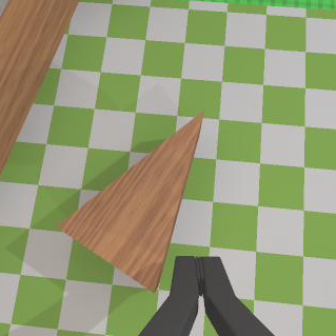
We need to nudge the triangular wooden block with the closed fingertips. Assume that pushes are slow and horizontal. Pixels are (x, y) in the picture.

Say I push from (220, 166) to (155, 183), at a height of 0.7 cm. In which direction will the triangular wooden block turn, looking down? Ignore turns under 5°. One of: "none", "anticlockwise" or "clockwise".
anticlockwise

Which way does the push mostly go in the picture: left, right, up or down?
left
